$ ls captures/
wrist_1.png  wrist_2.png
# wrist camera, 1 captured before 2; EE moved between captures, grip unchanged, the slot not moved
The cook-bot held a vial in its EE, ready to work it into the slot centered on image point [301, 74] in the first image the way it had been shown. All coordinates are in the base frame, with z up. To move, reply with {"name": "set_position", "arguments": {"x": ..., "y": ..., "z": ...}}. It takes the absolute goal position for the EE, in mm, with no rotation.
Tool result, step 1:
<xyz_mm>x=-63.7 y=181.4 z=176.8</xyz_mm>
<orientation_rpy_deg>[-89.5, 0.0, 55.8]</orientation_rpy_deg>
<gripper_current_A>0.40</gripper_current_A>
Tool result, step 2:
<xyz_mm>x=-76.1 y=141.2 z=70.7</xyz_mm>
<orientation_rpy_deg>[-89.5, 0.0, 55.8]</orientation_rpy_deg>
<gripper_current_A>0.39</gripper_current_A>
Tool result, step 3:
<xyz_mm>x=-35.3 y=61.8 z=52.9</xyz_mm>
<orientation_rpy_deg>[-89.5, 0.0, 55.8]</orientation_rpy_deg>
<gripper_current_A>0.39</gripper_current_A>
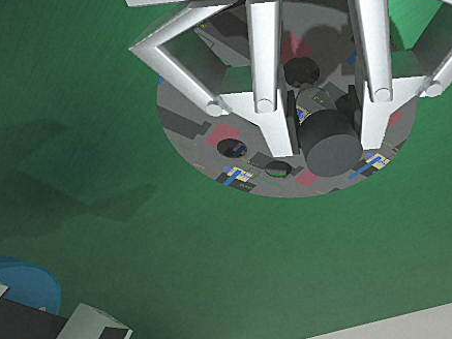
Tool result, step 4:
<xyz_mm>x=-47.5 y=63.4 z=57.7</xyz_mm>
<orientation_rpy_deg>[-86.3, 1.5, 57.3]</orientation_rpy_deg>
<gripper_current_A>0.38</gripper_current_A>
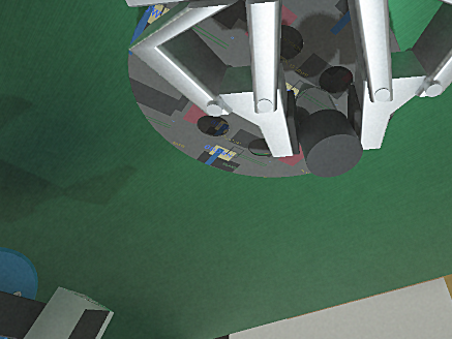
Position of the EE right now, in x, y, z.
x=-47.5 y=63.4 z=57.7

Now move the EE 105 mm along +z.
{"name": "set_position", "arguments": {"x": -47.5, "y": 63.4, "z": 162.7}}

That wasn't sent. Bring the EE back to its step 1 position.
{"name": "set_position", "arguments": {"x": -63.7, "y": 181.4, "z": 176.8}}
